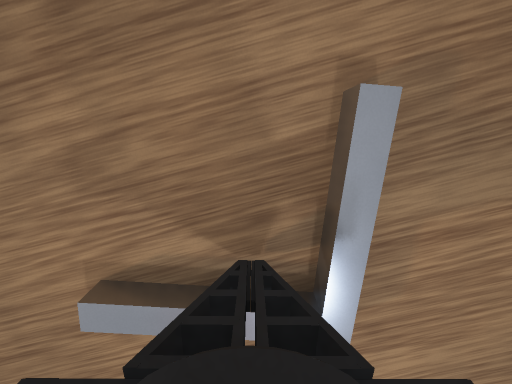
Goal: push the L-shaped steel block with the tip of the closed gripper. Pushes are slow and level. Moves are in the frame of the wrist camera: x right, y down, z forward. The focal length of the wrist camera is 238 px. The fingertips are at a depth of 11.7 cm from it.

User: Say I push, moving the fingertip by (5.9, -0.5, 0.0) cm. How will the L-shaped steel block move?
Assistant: It slides along with almost no turn.

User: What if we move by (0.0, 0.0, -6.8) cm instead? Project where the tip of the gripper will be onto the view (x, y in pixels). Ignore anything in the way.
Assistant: (244, 367)
